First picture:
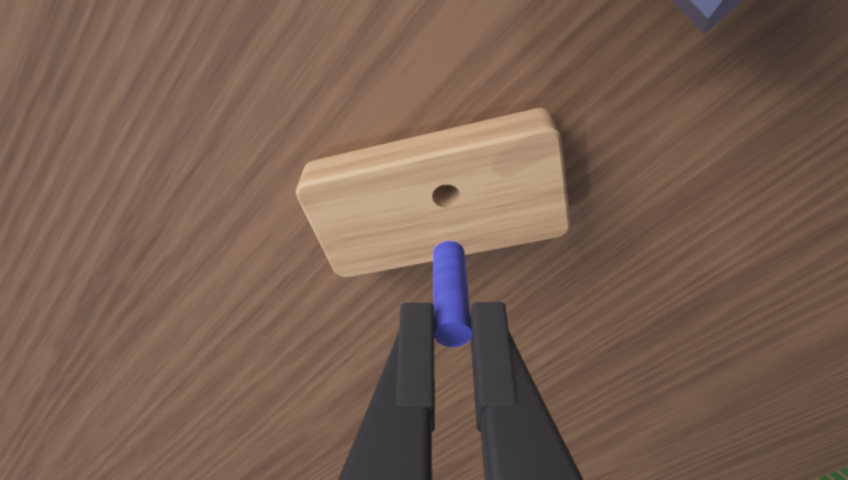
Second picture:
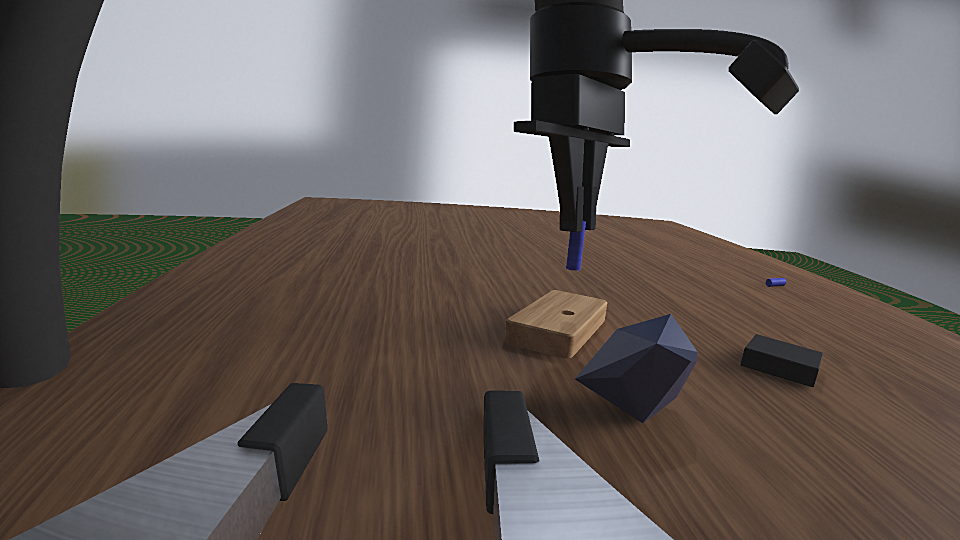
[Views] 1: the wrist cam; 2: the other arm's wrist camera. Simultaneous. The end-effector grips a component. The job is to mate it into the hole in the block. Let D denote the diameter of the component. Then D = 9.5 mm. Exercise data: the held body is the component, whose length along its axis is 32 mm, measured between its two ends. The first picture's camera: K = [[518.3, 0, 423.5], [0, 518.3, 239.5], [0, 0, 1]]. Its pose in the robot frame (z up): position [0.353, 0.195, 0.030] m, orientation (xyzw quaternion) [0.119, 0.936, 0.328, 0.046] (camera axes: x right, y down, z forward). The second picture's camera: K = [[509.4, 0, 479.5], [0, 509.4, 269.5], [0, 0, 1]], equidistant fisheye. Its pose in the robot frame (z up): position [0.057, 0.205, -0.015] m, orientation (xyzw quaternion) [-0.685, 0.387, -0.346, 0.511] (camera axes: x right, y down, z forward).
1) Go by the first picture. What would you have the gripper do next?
It's lined up and straight, so push it straight in.

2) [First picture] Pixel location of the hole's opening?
[446, 196]

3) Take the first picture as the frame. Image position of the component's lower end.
[449, 253]

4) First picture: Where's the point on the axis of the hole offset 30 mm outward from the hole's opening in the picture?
[448, 252]

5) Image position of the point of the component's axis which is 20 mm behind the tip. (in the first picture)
[451, 301]

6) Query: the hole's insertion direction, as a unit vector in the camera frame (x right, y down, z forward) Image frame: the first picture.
[0.01, -0.63, 0.78]

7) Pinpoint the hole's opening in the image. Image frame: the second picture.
[567, 312]

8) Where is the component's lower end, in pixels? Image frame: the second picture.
[573, 268]

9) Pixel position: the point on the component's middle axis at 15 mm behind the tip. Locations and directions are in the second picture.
[575, 246]

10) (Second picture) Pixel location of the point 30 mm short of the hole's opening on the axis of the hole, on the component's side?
[573, 269]

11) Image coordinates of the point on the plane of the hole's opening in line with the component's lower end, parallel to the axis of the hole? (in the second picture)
[567, 312]

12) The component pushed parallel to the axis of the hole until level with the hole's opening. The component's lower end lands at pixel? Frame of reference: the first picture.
[446, 196]
